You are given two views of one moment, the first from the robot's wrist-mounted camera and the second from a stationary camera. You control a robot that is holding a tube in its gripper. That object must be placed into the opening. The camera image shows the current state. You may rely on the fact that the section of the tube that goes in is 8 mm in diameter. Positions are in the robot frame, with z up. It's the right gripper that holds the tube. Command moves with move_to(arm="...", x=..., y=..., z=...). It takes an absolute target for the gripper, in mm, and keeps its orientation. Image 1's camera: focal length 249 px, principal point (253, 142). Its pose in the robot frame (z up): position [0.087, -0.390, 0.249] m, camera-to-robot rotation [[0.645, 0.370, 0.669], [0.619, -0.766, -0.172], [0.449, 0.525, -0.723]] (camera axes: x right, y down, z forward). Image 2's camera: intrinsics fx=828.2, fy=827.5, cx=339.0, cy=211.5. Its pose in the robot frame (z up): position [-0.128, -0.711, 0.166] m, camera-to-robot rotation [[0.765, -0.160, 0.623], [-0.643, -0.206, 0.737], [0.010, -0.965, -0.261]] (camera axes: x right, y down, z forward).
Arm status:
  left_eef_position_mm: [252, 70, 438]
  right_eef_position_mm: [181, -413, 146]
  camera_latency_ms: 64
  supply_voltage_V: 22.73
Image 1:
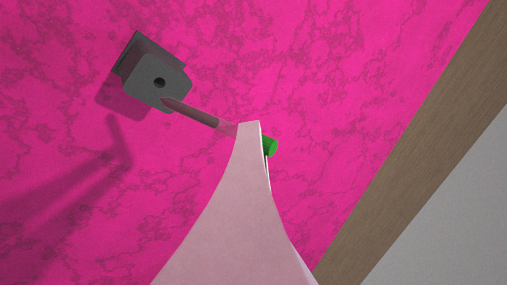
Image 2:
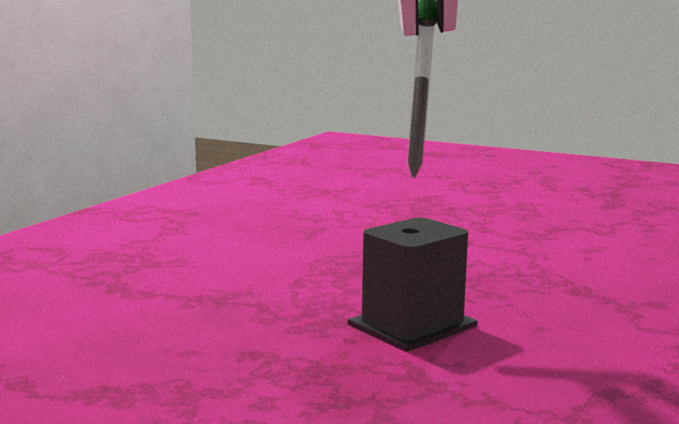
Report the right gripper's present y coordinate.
-413
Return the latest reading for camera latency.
64 ms
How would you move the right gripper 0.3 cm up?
move_to(arm="right", x=181, y=-413, z=149)
